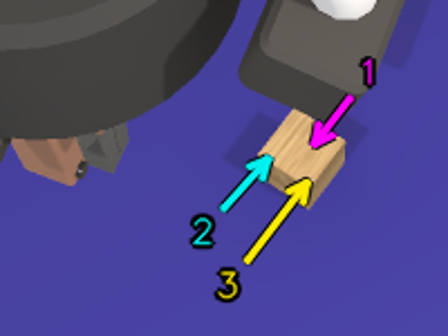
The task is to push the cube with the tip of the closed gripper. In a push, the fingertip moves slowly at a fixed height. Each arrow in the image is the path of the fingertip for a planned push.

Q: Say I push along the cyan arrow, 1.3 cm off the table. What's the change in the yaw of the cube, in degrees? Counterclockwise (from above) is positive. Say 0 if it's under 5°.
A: -25
